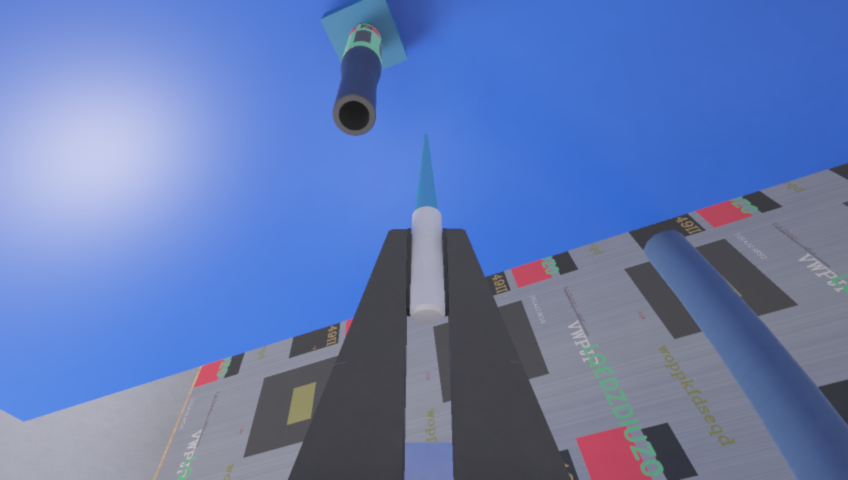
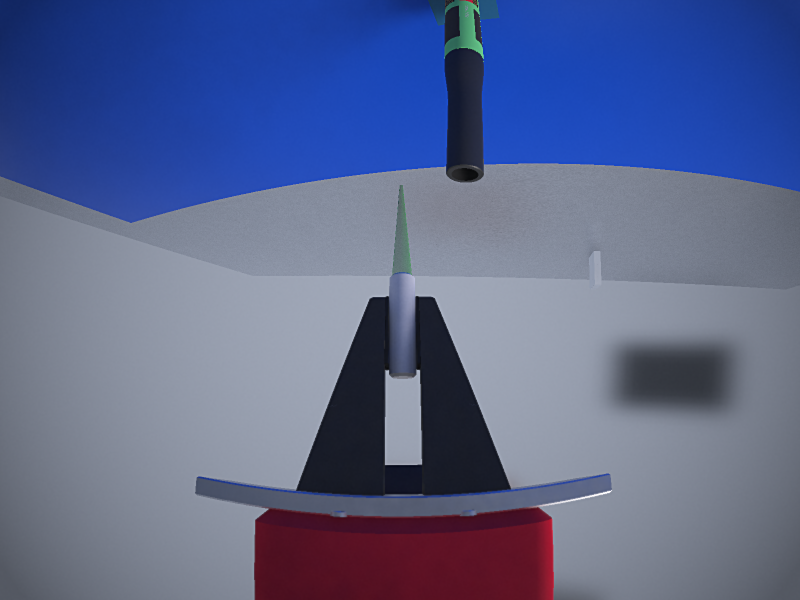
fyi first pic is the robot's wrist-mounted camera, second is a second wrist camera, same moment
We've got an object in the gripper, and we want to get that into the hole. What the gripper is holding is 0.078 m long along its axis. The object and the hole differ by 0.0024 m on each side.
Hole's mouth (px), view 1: (354, 115)
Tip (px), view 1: (426, 135)
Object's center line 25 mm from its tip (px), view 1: (426, 179)
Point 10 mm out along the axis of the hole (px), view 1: (352, 125)
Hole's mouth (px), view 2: (464, 174)
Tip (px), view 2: (401, 185)
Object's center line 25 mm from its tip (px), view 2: (401, 236)
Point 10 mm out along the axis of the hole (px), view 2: (464, 194)
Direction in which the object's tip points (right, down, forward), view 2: [-0.01, -0.94, 0.35]
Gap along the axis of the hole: 10.7 mm
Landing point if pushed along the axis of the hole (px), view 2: (403, 163)
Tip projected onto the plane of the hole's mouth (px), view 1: (423, 125)
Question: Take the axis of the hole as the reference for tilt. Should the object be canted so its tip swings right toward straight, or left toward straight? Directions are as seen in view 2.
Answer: Right
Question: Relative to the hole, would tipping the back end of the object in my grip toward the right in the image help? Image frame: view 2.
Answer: No
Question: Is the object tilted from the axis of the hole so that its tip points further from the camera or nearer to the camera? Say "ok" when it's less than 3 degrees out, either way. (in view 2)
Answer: Further
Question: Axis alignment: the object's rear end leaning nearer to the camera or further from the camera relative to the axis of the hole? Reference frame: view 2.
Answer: Nearer
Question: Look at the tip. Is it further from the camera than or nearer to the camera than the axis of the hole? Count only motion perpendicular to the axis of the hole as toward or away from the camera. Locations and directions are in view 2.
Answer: Nearer
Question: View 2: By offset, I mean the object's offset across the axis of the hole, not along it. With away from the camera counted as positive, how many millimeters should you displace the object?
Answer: 6.6 mm
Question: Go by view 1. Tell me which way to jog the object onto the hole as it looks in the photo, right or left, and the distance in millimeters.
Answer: Left, 27.5 millimeters
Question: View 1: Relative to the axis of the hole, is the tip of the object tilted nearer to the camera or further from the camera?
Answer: Nearer
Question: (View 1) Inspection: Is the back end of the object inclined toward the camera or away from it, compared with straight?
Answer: The back end is inclined 13° away from the camera.
